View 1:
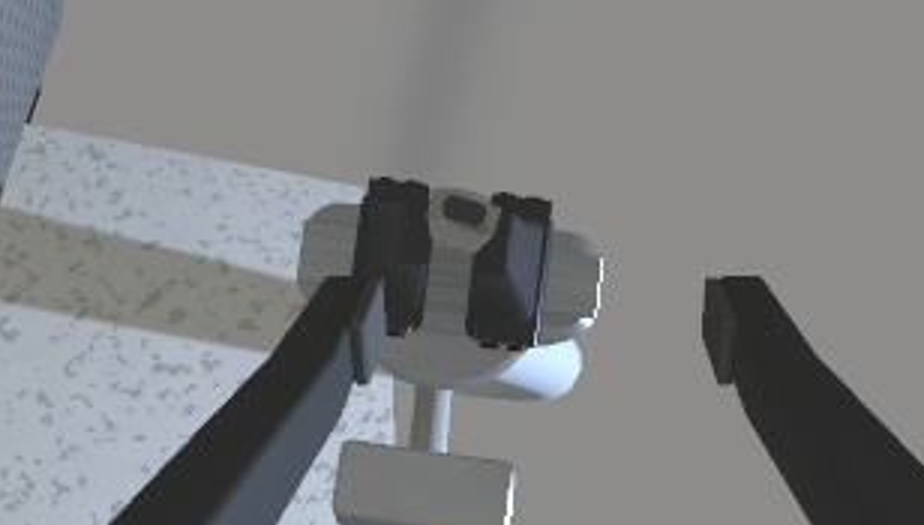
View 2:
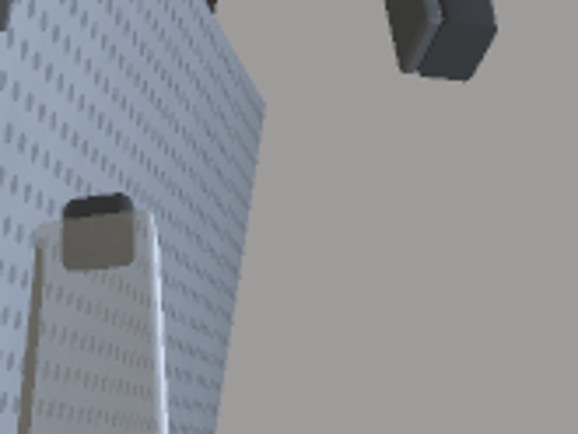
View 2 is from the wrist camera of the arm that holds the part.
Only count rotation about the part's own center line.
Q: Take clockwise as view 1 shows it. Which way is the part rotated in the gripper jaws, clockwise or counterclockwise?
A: Clockwise
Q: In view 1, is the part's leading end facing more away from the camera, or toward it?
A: Toward
